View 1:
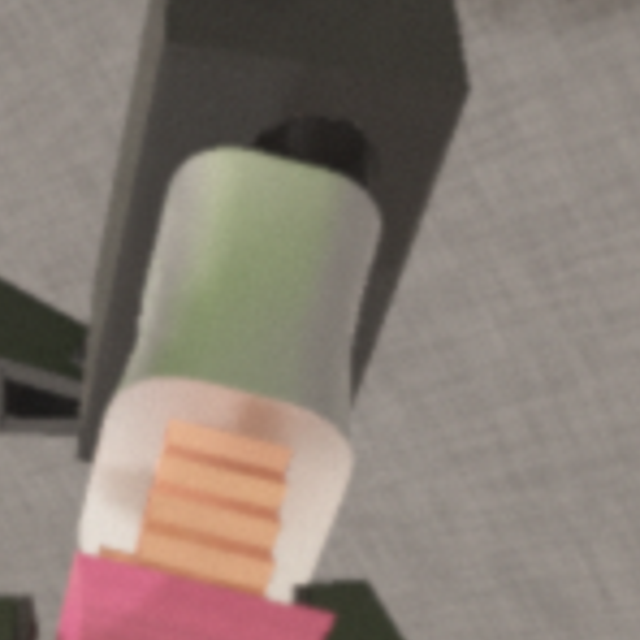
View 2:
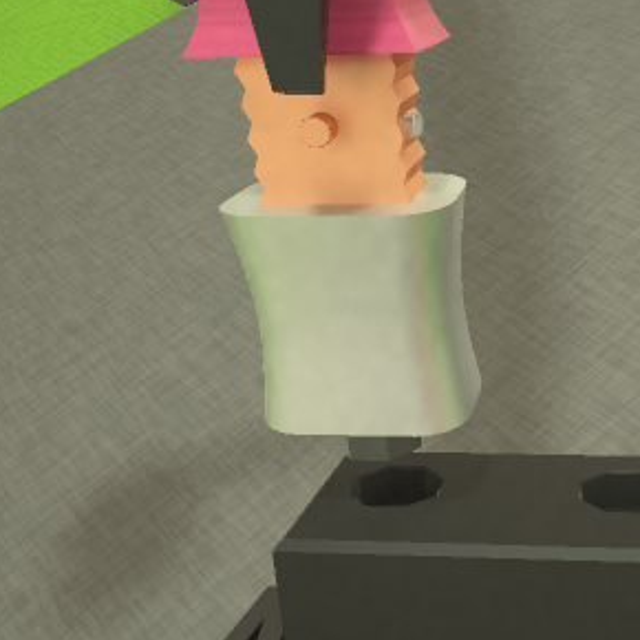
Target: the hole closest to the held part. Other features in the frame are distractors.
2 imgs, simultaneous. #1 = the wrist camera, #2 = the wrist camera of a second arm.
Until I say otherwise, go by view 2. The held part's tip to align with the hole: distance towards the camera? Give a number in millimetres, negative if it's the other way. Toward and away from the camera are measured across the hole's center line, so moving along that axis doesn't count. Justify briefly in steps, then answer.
View 2: tip at (382, 437), hole at (396, 485)
View 1: tip at (266, 225), hole at (312, 167)
Let g be the gap along the axis, d the offset away from view 2's camera, and s the offset to the right in view 2
s ≈ -1.5 mm
In view 2 it looks 6.8 mm out along the axis: 0.9 g + 0.43 d = 6.8
In view 1 it looks -4.9 mm across the axis (right is positive): 1.0 d + 0.03 s = -4.9
Solving: g = 9.9 mm, d = -4.9 mm
Answer: -4.9
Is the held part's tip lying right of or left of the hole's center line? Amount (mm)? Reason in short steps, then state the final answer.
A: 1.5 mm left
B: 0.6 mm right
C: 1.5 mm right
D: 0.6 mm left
Tip at (382, 437), hole at (396, 485)
Gap along the axis ≈ 9.8 mm
Pushed straight in, it lands at (387, 500)
Its miss has a component of 10.1 px left
Scale that way ≈ 6.93 px/mm
Offset = 10.1 / 6.93 = 1.5 mm
Answer: A
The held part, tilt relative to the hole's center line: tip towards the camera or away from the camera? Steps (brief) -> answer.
If it were straight, the held part would be seen about 68° from end-on
It's seen about 60° from end-on
Its tail end leans 68 - 60 = 8° towards the camera, so its tip points away from the camera
Answer: away
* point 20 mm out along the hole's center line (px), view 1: (320, 308)
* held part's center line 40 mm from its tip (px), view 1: (199, 557)
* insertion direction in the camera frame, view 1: [0.00, -0.65, 0.76]
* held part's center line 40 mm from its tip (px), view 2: (340, 147)
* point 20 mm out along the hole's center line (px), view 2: (386, 357)
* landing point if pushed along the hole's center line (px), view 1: (265, 160)
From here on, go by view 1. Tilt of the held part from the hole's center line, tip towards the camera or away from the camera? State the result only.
away
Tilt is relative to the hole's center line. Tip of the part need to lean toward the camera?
Yes
